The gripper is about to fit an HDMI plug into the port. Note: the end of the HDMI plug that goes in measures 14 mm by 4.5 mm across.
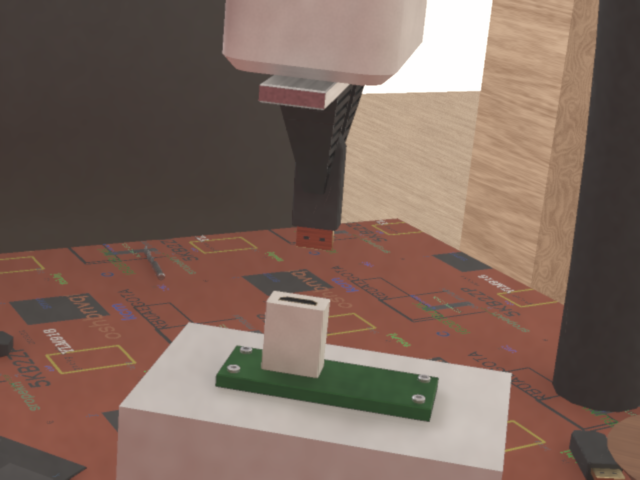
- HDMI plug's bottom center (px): [314, 247]
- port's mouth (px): [298, 300]
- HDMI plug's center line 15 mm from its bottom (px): [317, 210]
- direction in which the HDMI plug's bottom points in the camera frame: [-0.07, 0.95, 0.30]
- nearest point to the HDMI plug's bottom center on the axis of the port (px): [302, 251]
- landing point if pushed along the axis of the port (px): [310, 296]
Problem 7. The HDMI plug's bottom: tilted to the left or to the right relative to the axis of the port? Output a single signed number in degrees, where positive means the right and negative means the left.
1
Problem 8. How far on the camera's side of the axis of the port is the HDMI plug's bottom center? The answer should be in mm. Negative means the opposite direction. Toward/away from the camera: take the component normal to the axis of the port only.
-5.4
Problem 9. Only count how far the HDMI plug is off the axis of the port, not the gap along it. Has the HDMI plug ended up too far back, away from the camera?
Yes
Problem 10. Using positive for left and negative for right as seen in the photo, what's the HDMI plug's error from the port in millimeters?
-4.4 mm
